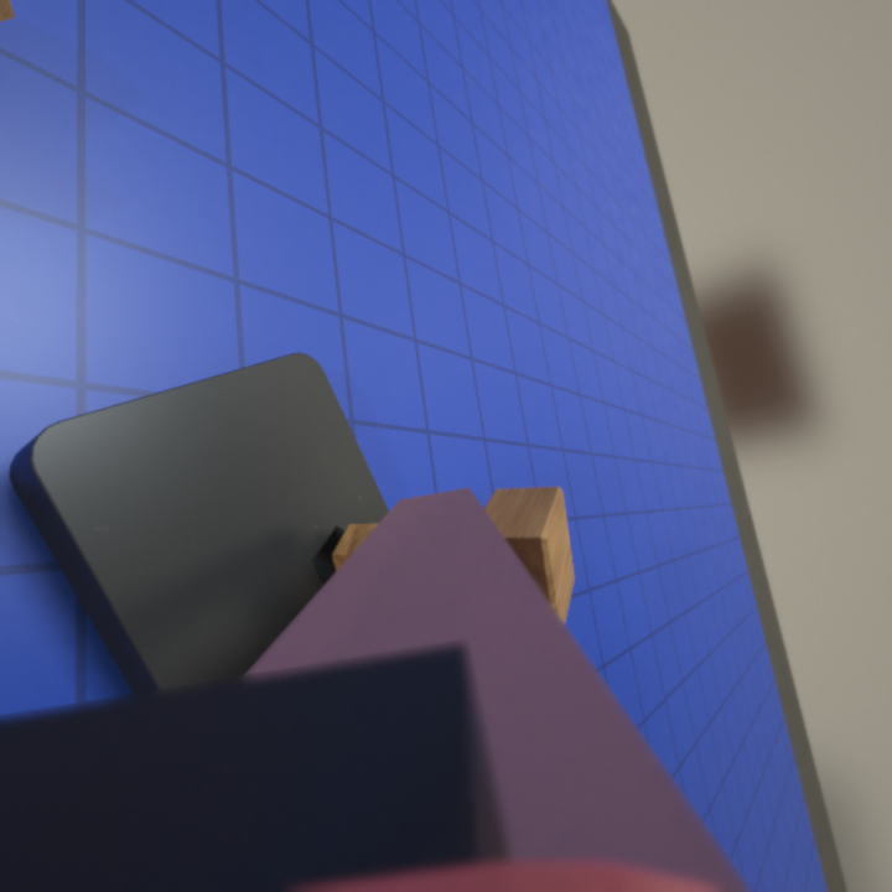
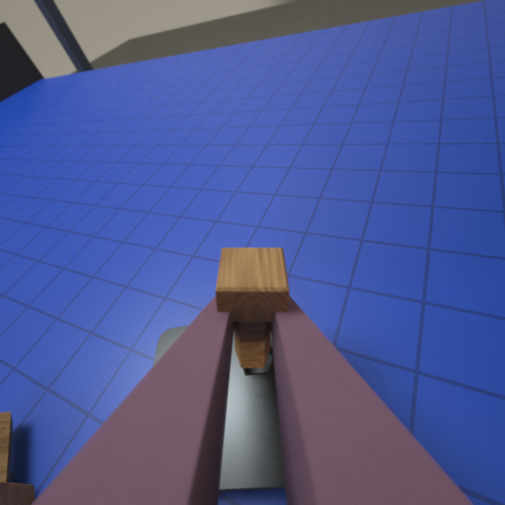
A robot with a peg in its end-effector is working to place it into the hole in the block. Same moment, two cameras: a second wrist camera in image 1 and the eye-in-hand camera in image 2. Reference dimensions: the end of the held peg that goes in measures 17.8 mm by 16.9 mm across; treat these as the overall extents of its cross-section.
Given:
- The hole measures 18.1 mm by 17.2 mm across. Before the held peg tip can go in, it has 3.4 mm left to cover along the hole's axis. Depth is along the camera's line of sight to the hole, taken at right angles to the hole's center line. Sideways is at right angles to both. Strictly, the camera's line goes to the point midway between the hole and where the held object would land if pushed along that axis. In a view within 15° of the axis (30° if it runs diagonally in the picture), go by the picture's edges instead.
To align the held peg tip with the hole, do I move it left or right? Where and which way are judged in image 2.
right
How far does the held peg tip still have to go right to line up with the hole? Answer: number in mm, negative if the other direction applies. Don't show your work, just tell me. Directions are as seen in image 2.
1.6
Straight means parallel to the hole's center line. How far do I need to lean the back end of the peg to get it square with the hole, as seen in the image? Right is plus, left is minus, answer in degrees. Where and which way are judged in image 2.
-18°
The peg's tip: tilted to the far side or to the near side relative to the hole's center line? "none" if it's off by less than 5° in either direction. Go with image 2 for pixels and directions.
none
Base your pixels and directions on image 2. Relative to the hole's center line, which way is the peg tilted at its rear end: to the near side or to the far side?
far side
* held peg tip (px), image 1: [348, 558]
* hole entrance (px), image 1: [343, 563]
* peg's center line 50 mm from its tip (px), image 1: [528, 560]
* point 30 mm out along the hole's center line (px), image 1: [423, 552]
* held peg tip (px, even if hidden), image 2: [252, 355]
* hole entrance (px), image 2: [257, 357]
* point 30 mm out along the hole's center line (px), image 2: [241, 330]
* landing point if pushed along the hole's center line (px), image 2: [254, 358]
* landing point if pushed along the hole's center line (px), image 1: [340, 559]
